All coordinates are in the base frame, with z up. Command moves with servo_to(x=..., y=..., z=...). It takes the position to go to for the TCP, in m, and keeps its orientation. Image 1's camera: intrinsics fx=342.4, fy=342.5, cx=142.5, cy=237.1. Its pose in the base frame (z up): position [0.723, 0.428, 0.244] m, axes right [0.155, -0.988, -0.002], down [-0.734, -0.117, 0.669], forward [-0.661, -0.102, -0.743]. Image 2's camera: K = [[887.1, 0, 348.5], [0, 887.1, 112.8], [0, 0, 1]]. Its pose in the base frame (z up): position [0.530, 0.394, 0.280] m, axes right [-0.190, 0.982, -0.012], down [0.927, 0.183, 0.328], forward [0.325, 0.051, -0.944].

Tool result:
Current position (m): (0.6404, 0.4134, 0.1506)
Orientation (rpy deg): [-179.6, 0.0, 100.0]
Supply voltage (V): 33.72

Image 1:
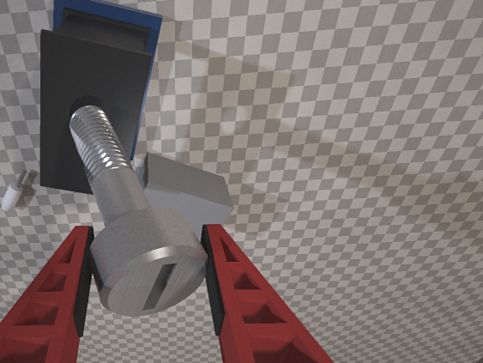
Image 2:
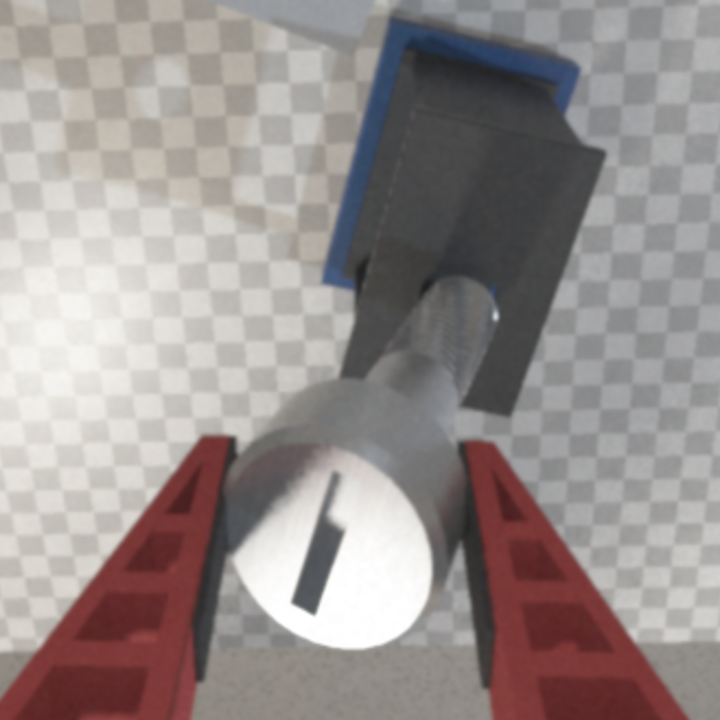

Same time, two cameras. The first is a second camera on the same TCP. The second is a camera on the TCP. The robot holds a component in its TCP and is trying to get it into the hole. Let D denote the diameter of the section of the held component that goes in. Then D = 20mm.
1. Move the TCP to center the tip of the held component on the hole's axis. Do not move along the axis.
servo_to(x=0.6408, y=0.4136, z=0.1506)
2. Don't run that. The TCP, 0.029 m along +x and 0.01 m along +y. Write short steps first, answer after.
Now at (0.6404, 0.4134, 0.1506)
Move by (0.0290, 0.0100, 0.0000)
x: 0.6404 + 0.0290 = 0.6694
y: 0.4134 + 0.0100 = 0.4234
z: 0.1506 + 0.0000 = 0.1506
=> servo_to(x=0.6694, y=0.4234, z=0.1506)
